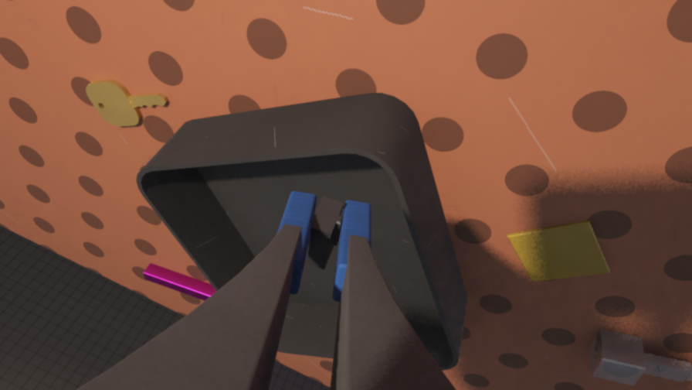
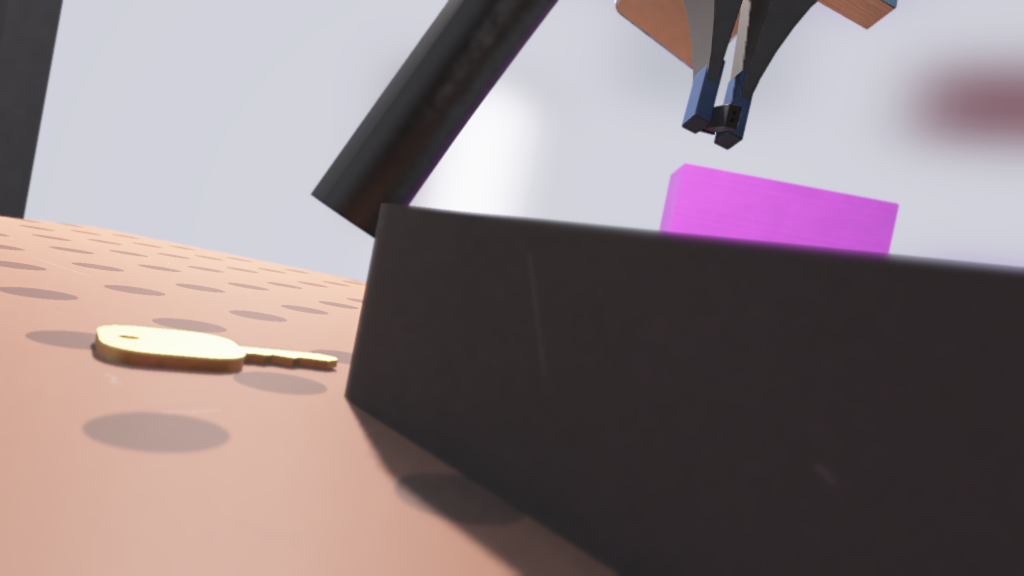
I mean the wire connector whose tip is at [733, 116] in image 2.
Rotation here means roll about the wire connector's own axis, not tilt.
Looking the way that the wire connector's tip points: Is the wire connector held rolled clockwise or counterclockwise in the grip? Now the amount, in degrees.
Clockwise, 12°
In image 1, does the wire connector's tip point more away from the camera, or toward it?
Away
